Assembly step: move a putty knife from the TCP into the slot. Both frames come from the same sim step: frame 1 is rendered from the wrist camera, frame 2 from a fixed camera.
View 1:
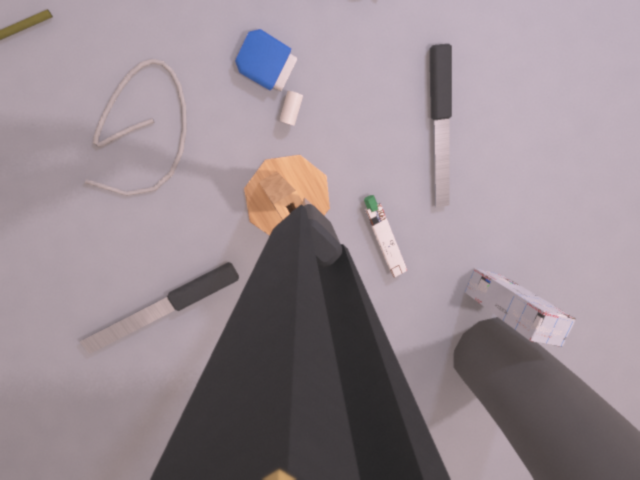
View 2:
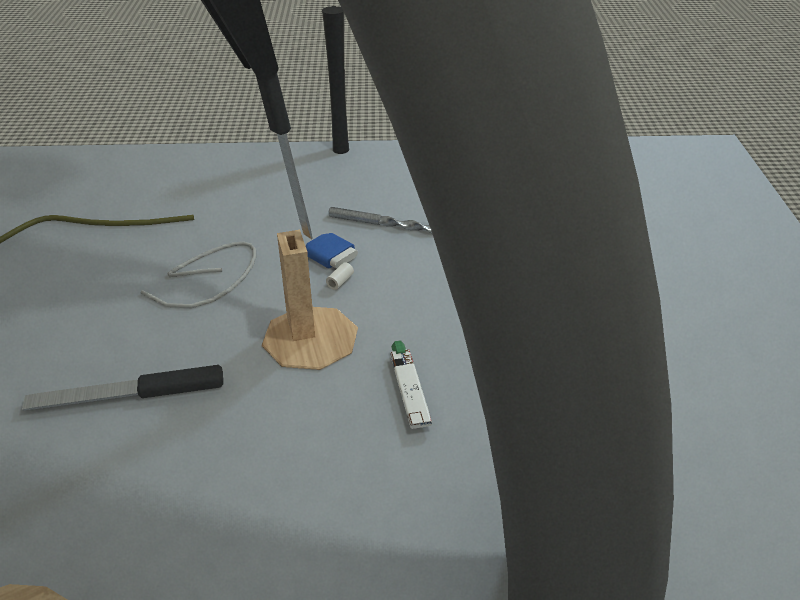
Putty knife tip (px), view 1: (311, 205)
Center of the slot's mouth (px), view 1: (295, 215)
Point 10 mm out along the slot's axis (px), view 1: (299, 219)
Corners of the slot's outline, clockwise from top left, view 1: (285, 206), (293, 202), (305, 224), (298, 228)
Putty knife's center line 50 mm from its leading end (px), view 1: (313, 215)
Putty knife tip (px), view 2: (308, 236)
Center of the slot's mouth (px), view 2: (291, 242)
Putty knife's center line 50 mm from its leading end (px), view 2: (290, 166)
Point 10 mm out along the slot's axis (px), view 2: (290, 229)
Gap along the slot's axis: 1.8 mm
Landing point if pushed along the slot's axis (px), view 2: (308, 238)
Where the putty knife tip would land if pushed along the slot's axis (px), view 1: (311, 204)
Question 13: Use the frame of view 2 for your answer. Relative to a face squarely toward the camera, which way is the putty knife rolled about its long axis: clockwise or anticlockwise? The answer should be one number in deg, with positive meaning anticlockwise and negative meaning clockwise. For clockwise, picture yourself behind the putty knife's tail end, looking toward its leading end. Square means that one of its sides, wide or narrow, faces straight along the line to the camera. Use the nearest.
19
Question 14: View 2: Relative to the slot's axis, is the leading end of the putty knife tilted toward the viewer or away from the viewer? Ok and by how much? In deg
Toward, 12°
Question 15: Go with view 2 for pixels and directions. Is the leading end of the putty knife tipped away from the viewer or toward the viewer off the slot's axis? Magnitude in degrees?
Toward, 12°
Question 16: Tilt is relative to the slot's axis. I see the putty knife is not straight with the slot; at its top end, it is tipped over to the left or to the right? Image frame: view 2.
It is tipped to the left.
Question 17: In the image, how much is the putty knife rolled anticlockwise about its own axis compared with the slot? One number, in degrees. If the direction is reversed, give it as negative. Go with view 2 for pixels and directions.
16
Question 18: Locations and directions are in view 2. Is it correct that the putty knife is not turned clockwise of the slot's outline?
Yes
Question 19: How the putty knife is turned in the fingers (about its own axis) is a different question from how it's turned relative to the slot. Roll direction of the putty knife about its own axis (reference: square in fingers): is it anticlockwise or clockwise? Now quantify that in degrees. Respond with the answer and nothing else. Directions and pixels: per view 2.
0°
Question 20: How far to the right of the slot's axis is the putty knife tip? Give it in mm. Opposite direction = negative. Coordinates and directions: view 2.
11.2
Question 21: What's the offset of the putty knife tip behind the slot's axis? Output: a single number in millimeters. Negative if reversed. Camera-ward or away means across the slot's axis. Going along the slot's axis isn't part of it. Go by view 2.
2.5
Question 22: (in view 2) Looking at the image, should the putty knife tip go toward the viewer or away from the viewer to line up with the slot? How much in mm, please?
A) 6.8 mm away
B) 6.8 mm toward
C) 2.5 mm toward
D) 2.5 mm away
C
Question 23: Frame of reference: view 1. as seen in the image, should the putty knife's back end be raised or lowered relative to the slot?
it should be lowered.
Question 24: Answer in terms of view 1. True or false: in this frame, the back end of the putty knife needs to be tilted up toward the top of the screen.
False
